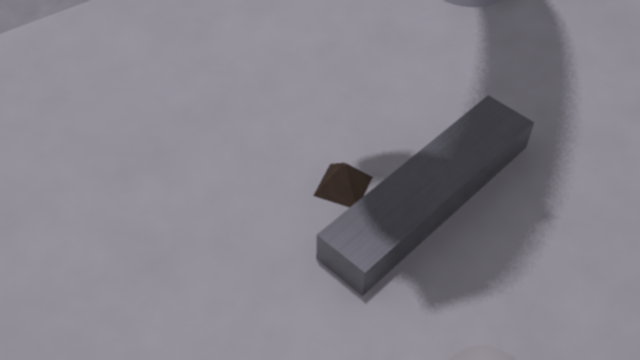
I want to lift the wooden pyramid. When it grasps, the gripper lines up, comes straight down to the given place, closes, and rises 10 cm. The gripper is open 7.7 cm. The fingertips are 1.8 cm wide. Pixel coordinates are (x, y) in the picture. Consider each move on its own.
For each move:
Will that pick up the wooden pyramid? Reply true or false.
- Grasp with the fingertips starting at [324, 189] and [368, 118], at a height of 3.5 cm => false
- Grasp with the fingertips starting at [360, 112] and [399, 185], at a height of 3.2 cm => false
